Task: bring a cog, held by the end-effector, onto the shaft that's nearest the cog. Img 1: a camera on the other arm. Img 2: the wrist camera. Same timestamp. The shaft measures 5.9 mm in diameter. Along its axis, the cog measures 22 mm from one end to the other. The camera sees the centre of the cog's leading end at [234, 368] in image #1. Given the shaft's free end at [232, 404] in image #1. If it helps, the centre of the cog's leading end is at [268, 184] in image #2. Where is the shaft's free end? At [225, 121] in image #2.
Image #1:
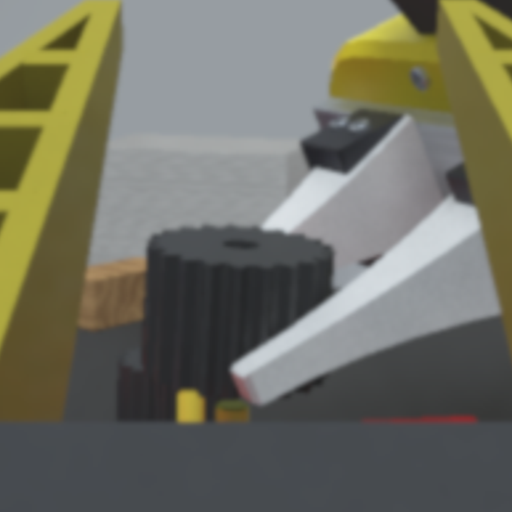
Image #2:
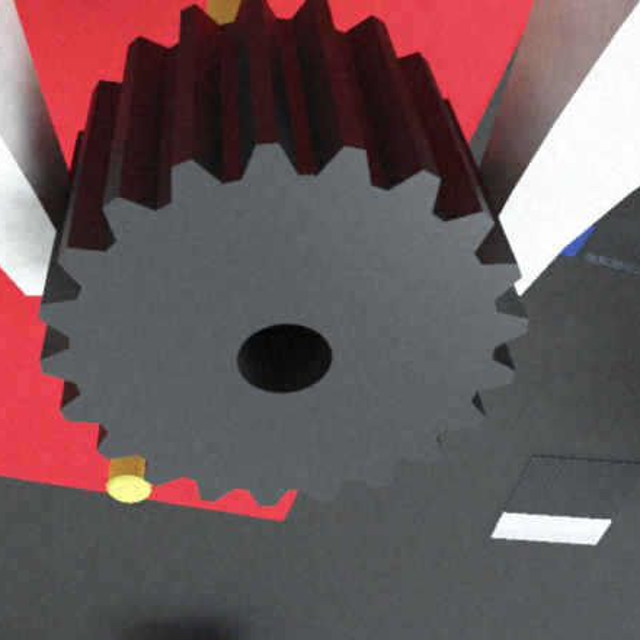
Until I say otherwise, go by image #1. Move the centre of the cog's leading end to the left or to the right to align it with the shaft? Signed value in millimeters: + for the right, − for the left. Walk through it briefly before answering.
Leading end at [234, 368], shaft at [232, 404]
Gap along the axis ≈ 7.6 mm
Pushed straight on, it lands at [233, 411]
Its miss has a component of 1.1 px to the right
Scale that way ≈ 5.72 px/mm
Offset = 1.1 / 5.72 = 0.2 mm
Answer: -0.2

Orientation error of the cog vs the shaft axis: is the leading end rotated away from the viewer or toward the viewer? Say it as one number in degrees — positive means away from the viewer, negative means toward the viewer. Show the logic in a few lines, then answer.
If it were straight, the cog would be seen about 74° from end-on
It's seen about 72° from end-on
Its rear end leans 74 - 72 = 2° toward the viewer, so its leading end points away from the viewer
Answer: 2

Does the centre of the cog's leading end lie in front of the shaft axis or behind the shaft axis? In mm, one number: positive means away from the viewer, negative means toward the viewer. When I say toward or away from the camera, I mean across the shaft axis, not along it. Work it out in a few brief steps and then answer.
Image #1: leading end at [234, 368], shaft at [232, 404]
Image #2: leading end at [268, 184], shaft at [225, 121]
Let g be the gap along the axis, d the offset away from image #1's camera, and s the offset to the right in image #1
s ≈ 0.2 mm
In image #1 it looks 5.9 mm out along the axis: 0.95 g + 0.3 d = 5.9
In image #2 it looks 4.1 mm across the axis (right is positive): -0.95 d + 0.32 s = 4.1
Solving: g = 7.6 mm, d = -4.2 mm
Answer: -4.2

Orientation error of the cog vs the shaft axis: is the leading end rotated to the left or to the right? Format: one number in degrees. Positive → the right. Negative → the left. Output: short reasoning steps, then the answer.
Leading end at [234, 368]
20 mm back along its center line: [240, 254]
If it were straight, that would be at [235, 253]
The difference has a component of 5.0 px to the right
At about 5.79 px/mm, that's 5.0 / 5.79 = 0.9 mm
Its rear end leans asin(0.9 / 20) = 3° that way, so its leading end points to the left
Answer: -3
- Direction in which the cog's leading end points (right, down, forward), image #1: [-0.06, 1.00, 0.05]
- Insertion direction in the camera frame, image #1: [-0.01, 1.00, 0.01]
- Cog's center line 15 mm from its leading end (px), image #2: [278, 296]
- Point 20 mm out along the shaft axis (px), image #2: [214, 261]
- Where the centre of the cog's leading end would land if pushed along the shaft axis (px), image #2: [269, 137]

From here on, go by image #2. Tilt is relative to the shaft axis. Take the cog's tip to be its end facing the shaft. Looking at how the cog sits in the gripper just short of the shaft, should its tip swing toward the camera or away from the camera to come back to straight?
Its tip should swing 2° toward the camera.
